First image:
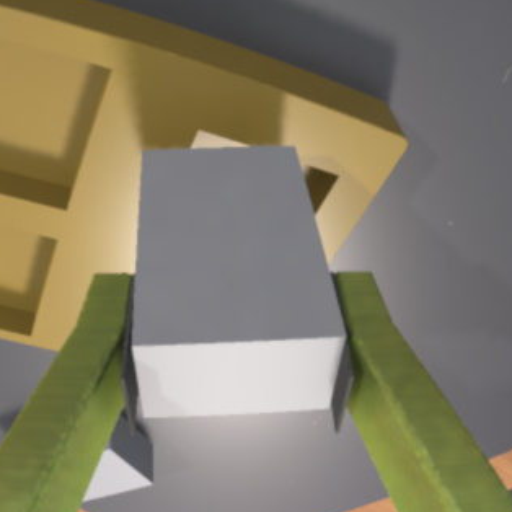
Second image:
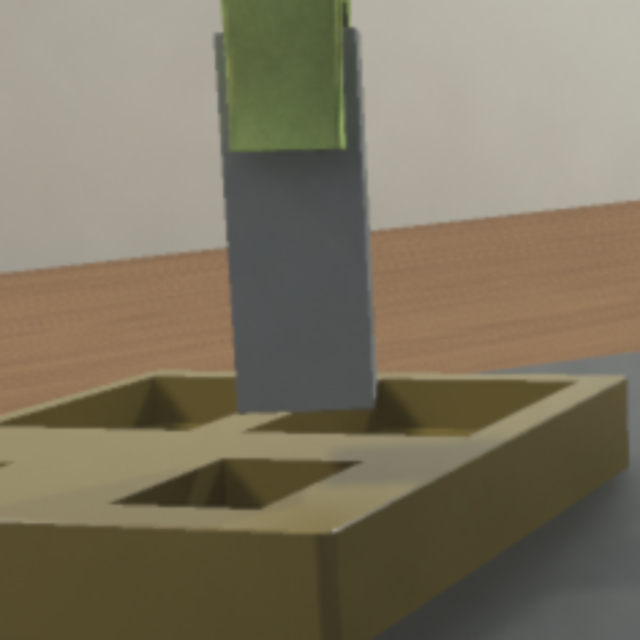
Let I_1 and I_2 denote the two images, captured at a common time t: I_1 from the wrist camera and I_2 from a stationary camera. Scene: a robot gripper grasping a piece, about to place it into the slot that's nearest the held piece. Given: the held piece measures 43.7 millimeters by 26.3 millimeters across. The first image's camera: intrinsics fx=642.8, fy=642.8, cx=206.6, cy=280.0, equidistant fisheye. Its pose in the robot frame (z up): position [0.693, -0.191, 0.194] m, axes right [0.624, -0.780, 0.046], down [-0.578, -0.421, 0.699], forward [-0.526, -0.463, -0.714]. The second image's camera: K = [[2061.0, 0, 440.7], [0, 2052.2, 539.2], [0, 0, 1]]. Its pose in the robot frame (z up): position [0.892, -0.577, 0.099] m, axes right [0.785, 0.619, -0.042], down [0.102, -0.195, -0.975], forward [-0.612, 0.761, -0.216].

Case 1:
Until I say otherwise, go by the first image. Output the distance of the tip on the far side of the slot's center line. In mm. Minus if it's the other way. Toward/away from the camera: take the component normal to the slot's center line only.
-16

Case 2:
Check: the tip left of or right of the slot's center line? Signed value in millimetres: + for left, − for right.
10

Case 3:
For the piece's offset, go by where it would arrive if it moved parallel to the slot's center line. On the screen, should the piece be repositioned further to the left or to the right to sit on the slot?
It should be repositioned further to the right.

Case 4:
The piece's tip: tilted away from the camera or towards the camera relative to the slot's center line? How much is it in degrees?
0°

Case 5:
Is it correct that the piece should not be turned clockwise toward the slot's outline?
No

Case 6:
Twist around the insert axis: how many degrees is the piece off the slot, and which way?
22°, counterclockwise
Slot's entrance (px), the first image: (251, 191)
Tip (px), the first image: (218, 184)
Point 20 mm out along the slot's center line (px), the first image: (258, 230)
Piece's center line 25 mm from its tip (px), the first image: (224, 239)
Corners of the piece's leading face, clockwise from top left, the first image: (142, 149), (294, 145), (288, 216), (148, 221)
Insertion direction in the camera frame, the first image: [-0.05, -0.70, 0.71]
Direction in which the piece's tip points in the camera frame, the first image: [-0.05, -0.70, 0.71]
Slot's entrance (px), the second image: (240, 482)
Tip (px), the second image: (311, 395)
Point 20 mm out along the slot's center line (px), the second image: (233, 382)
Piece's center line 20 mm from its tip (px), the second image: (305, 297)
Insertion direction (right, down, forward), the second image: [0.04, 0.98, 0.22]
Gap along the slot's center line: 15 mm
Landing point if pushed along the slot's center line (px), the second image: (315, 468)
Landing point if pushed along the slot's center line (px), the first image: (216, 156)
